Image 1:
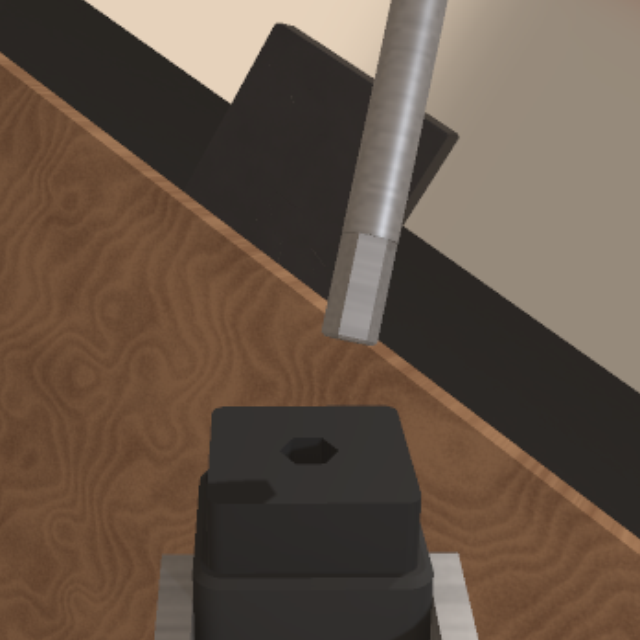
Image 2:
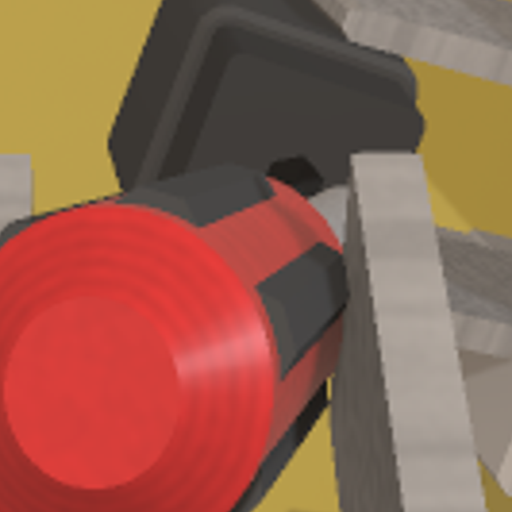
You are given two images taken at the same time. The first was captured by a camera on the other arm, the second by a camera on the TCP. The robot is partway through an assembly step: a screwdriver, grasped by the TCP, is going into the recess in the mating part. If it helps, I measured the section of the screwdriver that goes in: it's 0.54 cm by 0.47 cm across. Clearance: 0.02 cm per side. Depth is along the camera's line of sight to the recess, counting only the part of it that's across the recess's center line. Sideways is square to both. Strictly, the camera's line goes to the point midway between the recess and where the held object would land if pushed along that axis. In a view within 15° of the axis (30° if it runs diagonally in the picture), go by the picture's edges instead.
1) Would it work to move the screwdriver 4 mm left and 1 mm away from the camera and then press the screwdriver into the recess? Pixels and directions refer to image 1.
Not yet. Swing the screwdriver's back end 11 deg left and 25 deg toward the camera, pivoting on its tip. Then make that move, and guide it straight in.
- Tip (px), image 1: x=348, y=340
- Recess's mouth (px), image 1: x=309, y=450
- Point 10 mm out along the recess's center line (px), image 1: x=310, y=359
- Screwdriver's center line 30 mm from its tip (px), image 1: x=411, y=38
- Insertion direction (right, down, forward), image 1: [0.01, 0.95, 0.32]
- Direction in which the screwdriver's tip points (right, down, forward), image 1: [-0.21, 0.97, -0.10]
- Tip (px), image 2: x=353, y=215
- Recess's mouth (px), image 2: x=292, y=186
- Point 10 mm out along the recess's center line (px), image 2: x=316, y=235
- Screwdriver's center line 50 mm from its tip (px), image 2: x=283, y=262
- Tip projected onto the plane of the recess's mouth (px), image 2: x=320, y=154
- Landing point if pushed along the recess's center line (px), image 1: x=345, y=457
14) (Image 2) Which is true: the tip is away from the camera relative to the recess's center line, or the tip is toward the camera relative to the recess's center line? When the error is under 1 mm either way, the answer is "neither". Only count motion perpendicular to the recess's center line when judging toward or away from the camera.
Toward
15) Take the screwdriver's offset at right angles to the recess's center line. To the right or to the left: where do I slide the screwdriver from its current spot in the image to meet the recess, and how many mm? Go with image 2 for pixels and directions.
To the left, 4 mm
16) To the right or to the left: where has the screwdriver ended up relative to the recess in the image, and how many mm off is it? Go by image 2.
To the right, 4 mm
